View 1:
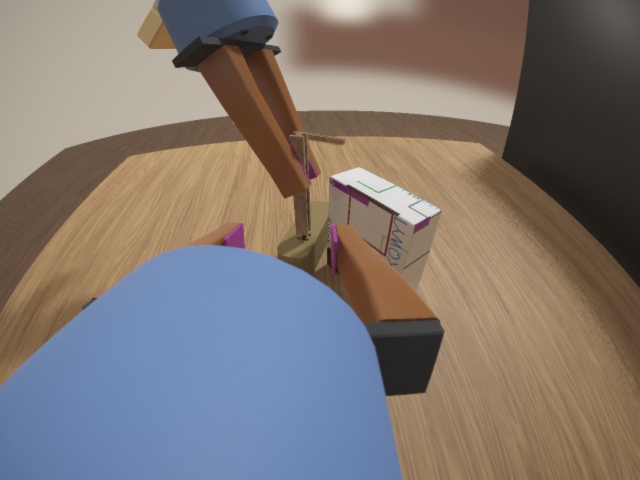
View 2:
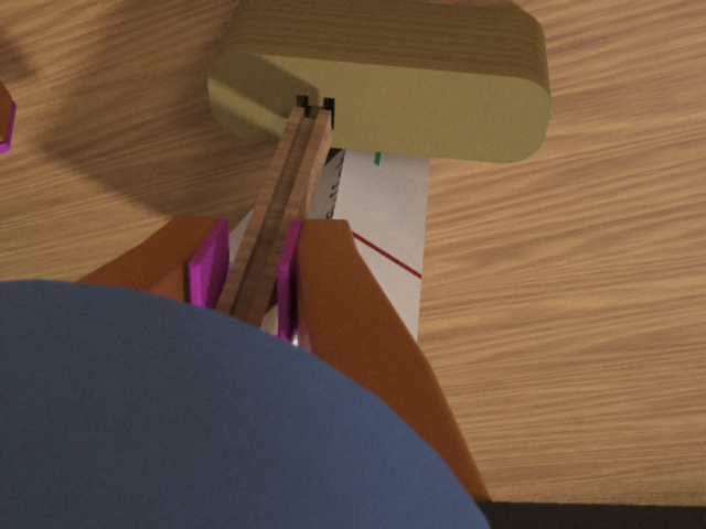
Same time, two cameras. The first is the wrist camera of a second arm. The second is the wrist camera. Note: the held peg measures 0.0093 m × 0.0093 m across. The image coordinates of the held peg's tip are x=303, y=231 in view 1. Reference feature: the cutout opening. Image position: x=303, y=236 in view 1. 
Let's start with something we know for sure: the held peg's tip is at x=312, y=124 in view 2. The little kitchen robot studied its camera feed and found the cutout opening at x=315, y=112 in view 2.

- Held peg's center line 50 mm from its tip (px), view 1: x=300, y=175

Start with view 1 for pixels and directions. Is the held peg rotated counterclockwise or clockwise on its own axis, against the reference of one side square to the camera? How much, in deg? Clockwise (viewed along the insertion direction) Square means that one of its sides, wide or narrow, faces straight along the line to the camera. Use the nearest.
Can't tell exactly from this view: somewhere between 35 degrees clockwise and 2 degrees clockwise. A closer look or another angle would help.
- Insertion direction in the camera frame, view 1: [-0.01, 0.79, 0.62]
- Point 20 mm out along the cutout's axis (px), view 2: x=302, y=163
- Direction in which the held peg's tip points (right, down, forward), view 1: [0.01, 0.75, 0.66]
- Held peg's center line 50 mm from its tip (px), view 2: x=261, y=271
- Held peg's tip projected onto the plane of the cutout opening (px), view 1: x=303, y=236

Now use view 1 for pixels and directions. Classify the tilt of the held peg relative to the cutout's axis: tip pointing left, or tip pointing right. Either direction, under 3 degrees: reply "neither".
neither

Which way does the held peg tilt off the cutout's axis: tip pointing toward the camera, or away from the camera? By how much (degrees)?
Away, 3 degrees
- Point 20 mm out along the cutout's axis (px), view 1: x=303, y=215
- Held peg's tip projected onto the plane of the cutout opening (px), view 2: x=315, y=112
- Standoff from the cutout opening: 4.8 mm
